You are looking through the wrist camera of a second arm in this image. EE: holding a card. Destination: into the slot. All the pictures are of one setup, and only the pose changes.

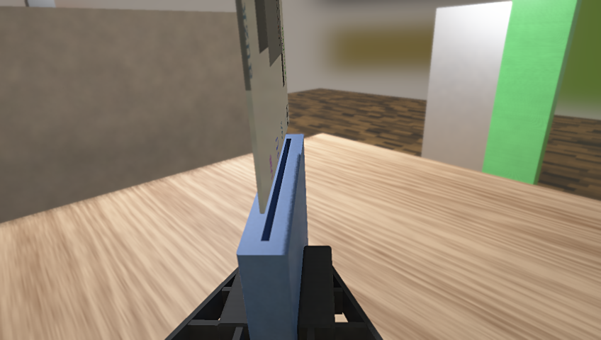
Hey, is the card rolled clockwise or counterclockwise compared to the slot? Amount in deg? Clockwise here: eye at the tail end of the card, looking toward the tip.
0°
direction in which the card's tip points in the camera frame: [0.04, 0.90, 0.44]
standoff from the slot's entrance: 5.8 mm

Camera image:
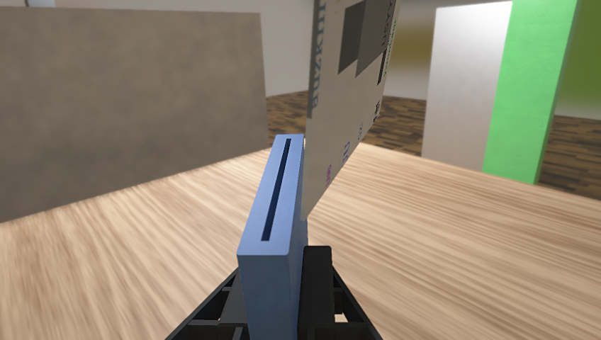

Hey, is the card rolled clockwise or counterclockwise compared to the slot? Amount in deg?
23° clockwise
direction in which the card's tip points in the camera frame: [-0.05, 0.81, 0.58]
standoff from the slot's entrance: 4.4 mm

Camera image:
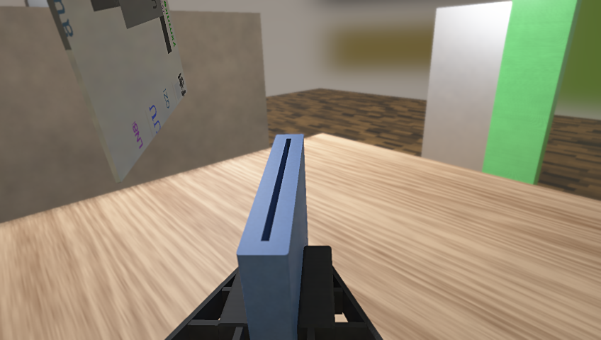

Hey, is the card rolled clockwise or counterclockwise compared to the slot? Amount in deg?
7° counterclockwise
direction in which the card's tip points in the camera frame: [0.05, 0.86, 0.50]
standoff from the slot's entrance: 15.0 mm

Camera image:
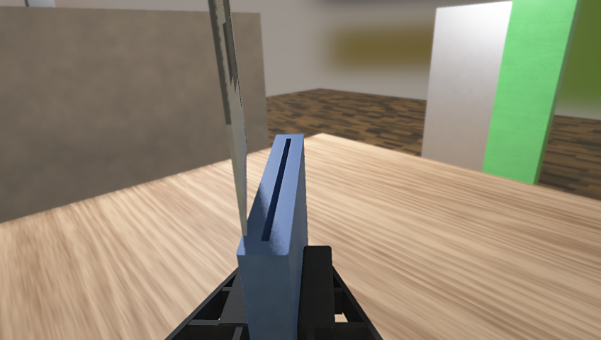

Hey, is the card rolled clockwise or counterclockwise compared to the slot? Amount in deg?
11° counterclockwise
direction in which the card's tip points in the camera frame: [0.04, 0.90, 0.44]
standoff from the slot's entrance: 0.2 mm

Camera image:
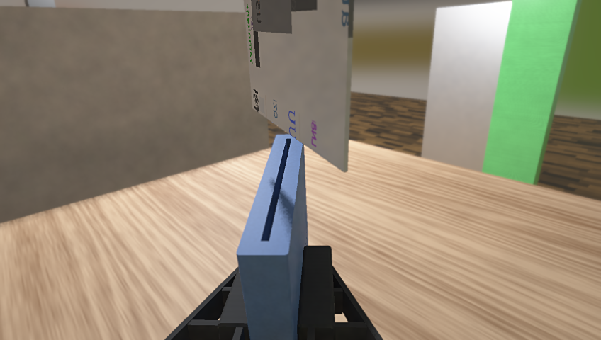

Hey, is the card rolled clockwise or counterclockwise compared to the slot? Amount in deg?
28° counterclockwise
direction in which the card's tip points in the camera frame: [0.02, 0.91, 0.41]
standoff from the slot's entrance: 12.0 mm
